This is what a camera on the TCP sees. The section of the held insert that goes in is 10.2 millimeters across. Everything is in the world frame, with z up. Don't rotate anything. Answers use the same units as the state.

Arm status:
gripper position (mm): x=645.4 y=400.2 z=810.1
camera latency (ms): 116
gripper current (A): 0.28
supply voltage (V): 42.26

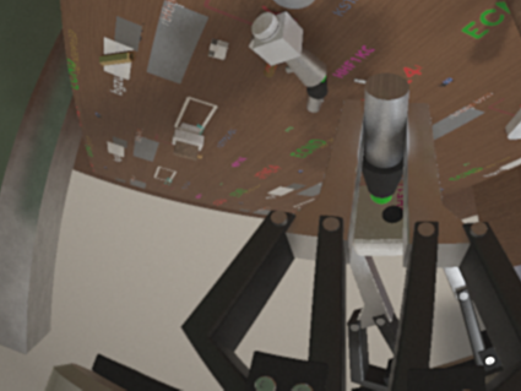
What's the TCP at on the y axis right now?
400.2
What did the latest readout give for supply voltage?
42.26 V
